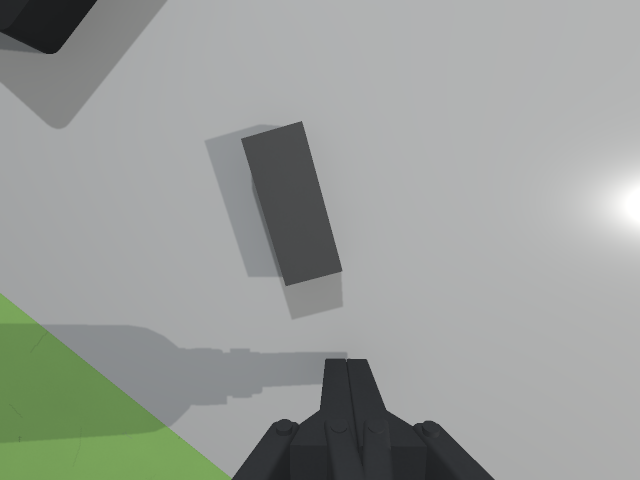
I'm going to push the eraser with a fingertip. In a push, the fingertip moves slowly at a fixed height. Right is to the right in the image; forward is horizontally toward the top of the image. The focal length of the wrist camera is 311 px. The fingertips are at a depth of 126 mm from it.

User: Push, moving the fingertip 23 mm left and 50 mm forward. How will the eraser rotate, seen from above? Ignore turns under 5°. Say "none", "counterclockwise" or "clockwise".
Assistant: clockwise

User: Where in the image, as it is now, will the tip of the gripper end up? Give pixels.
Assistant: (286, 253)

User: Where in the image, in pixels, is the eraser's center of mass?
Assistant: (294, 206)

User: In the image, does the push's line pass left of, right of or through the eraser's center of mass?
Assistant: Left of it

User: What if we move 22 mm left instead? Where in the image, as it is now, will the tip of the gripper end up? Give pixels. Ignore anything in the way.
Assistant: (292, 374)

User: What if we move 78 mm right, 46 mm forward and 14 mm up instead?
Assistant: (586, 275)

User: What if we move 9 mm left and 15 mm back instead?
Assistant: (323, 407)
